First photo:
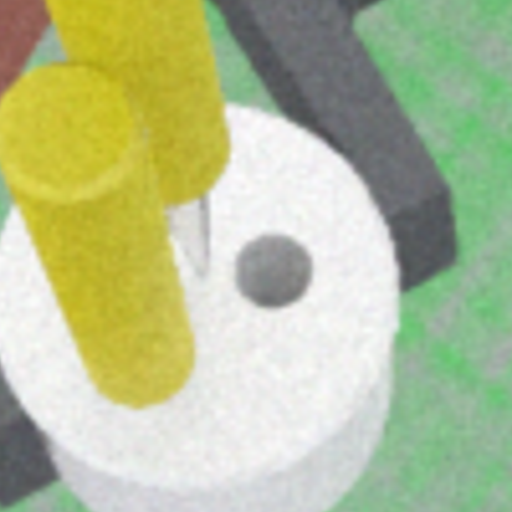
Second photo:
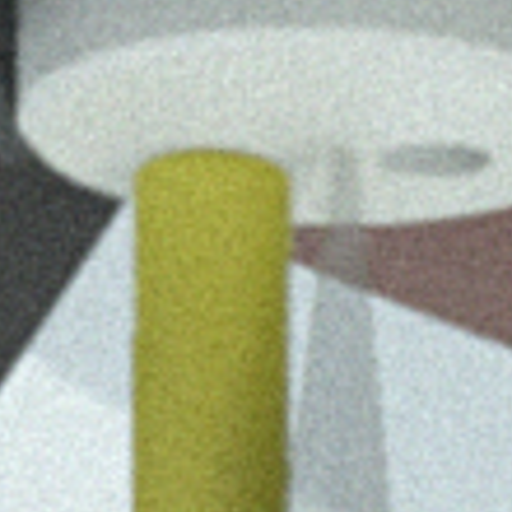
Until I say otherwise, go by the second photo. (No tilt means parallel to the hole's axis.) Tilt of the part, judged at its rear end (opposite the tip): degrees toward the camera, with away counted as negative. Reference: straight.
3°
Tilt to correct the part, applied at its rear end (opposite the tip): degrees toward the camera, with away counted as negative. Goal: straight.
-3°
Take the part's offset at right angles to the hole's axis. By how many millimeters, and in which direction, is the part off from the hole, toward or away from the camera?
4.0 mm toward the camera
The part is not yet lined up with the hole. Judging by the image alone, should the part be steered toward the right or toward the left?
Toward the right
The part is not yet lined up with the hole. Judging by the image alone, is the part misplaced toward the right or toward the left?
Toward the left
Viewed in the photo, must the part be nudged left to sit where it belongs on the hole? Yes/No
No
